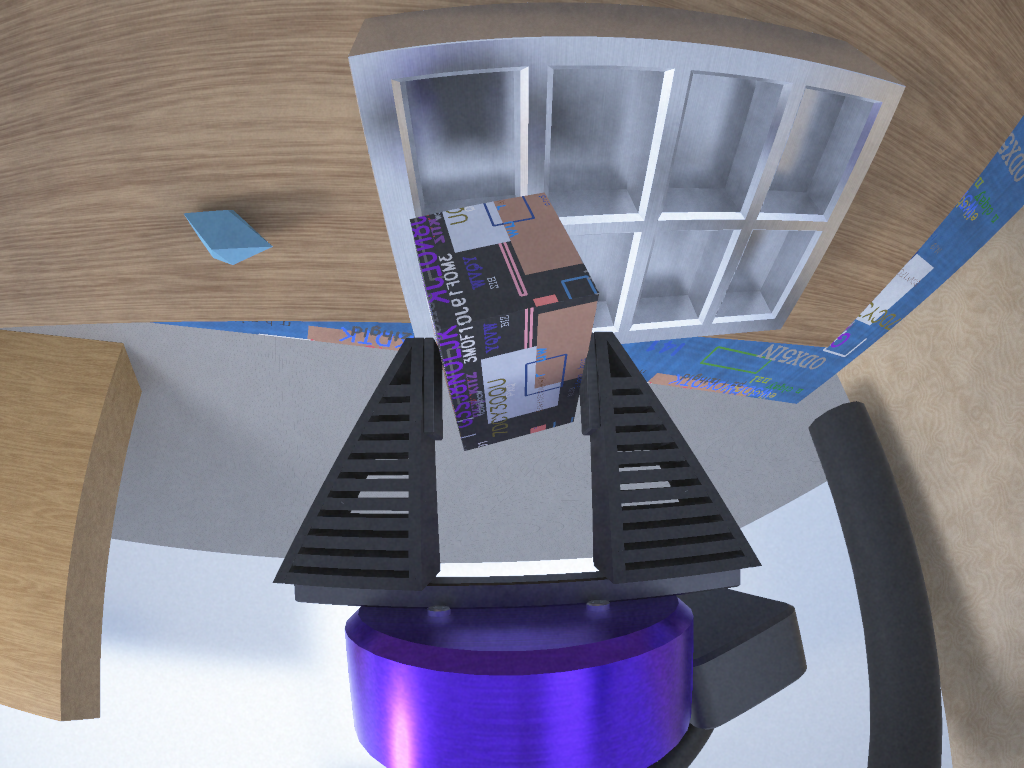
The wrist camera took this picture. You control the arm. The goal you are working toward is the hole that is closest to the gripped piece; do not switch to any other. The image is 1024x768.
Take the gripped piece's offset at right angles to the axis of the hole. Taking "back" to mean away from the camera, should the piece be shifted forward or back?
forward
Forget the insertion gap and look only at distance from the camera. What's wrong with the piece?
Too far from the camera.
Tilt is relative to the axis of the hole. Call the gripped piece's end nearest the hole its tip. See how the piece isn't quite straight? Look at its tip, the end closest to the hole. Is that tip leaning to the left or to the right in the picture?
Left
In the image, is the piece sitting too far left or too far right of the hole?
Right
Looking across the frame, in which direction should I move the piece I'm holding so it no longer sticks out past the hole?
To the left.
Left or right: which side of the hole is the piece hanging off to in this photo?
right
